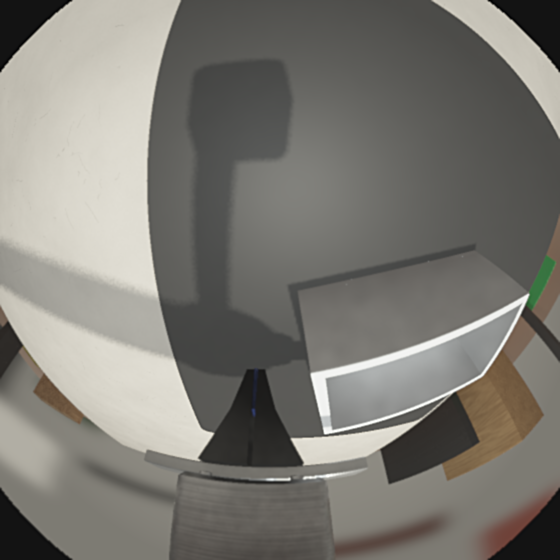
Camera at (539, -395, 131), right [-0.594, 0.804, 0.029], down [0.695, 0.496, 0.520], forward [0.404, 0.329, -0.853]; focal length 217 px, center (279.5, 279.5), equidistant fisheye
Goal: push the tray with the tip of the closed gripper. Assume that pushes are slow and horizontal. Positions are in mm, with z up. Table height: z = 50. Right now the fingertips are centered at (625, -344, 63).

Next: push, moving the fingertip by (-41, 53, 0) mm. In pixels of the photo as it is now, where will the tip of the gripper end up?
(373, 363)

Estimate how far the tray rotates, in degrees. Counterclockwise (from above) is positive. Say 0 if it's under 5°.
13

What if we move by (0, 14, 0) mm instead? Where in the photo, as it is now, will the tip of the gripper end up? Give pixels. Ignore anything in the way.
(277, 380)

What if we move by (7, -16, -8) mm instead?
(226, 356)
